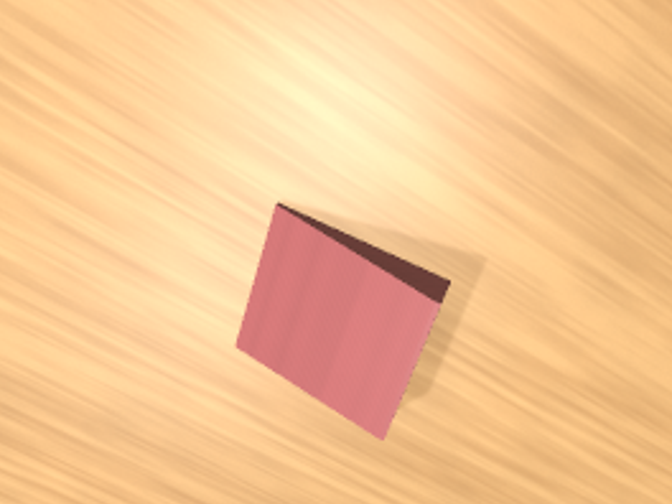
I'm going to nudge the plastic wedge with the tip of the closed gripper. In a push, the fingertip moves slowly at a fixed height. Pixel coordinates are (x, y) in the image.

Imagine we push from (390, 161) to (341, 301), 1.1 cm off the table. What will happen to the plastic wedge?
It slides, and turns counterclockwise by about 20° (seen from above).
